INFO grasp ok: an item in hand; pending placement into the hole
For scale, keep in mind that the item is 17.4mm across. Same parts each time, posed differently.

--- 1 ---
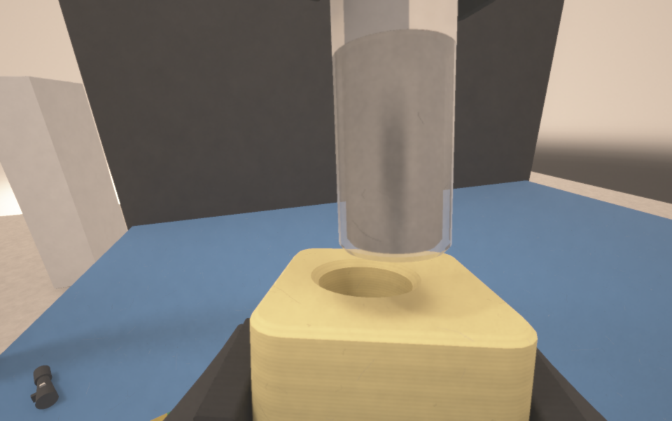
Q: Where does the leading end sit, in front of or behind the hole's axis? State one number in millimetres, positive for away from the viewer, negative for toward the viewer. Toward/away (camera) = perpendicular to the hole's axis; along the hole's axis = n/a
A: -13.3
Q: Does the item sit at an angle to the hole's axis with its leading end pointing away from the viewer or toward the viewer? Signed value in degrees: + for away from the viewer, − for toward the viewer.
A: 1

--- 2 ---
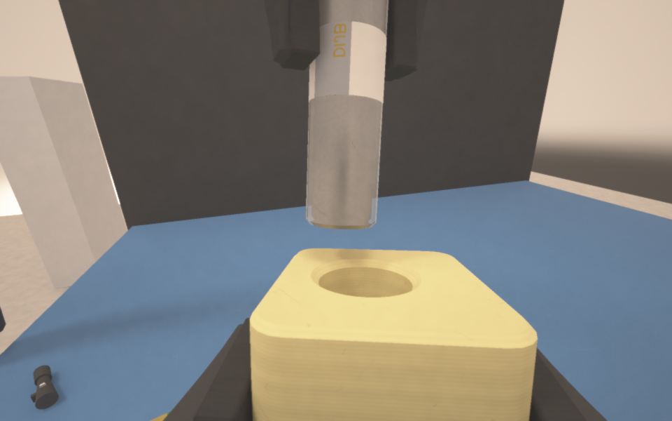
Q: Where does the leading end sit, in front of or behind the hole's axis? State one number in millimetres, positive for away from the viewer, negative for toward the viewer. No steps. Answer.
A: 11.7
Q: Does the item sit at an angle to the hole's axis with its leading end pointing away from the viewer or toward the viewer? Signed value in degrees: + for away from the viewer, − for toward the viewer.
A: -1
